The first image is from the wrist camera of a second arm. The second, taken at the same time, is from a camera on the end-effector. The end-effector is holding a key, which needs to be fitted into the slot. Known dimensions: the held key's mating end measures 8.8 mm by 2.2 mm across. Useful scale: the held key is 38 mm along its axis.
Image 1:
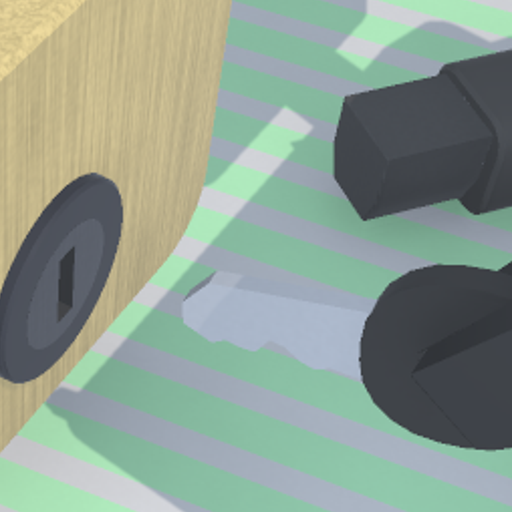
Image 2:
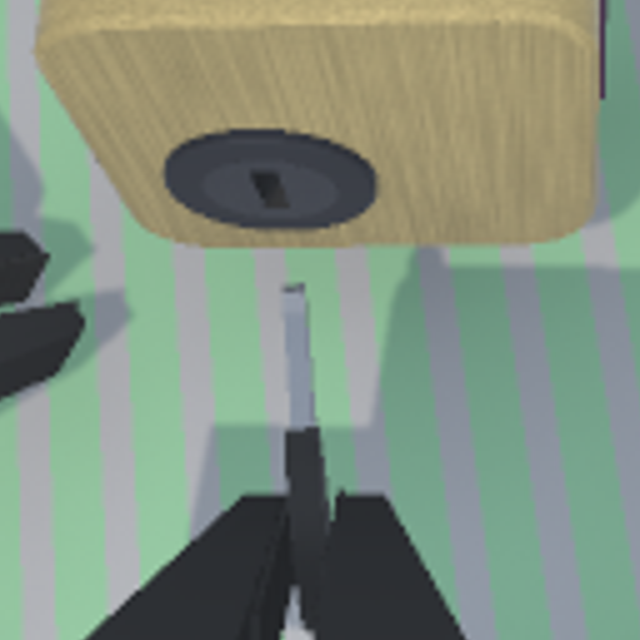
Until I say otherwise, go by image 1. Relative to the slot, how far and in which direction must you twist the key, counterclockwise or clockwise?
Twist it 5° counterclockwise.

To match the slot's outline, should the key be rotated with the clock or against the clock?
against

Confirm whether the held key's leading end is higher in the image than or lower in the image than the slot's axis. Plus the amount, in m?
0.003 m higher

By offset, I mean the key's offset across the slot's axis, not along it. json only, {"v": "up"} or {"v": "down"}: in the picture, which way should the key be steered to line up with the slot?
{"v": "down"}

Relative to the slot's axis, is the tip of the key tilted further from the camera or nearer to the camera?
Further

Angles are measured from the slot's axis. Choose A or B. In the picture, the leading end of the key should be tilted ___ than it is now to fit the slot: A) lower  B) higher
B

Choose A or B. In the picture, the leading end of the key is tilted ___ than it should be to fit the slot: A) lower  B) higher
A
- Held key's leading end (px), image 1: (186, 306)
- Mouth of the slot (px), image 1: (65, 284)
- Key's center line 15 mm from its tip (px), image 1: (329, 334)
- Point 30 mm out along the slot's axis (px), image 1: (322, 410)
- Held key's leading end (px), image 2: (294, 291)
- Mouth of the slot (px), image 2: (270, 190)
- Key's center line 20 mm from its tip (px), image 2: (306, 456)
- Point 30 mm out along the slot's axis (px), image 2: (254, 452)
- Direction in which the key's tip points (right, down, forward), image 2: [-0.11, -0.85, 0.51]
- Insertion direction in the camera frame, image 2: [0.02, -0.95, 0.32]
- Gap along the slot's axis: 0.012 m
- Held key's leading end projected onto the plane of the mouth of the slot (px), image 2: (300, 185)
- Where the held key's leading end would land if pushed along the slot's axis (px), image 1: (84, 257)
